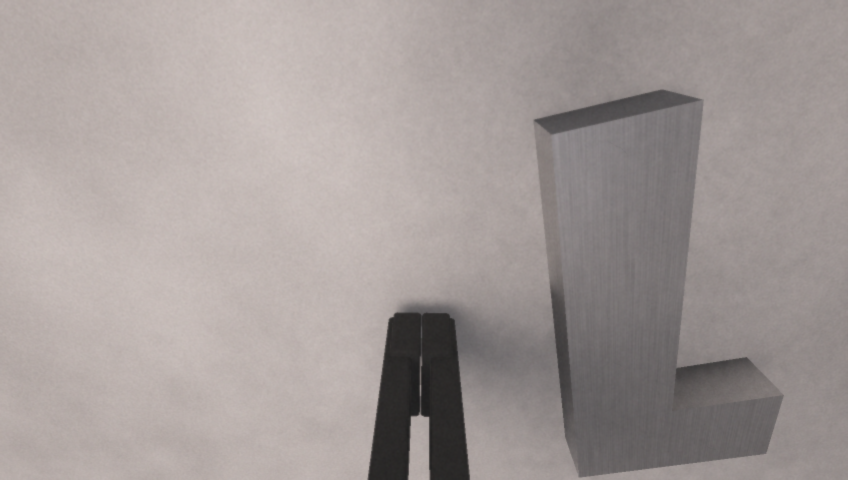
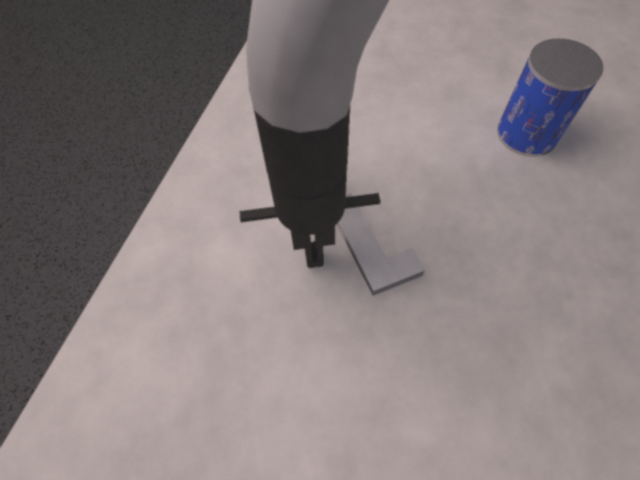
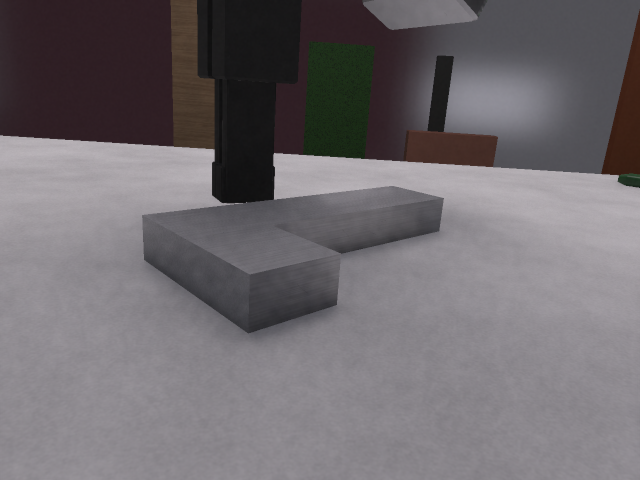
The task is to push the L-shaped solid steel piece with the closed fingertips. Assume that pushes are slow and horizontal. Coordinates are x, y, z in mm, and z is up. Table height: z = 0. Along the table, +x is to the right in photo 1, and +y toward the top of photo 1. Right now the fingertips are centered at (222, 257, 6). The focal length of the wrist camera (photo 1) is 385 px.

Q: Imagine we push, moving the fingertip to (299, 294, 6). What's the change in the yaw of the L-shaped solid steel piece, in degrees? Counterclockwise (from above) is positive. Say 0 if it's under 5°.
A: -46

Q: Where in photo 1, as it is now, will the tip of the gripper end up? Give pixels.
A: (730, 236)

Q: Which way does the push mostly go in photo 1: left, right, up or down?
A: right
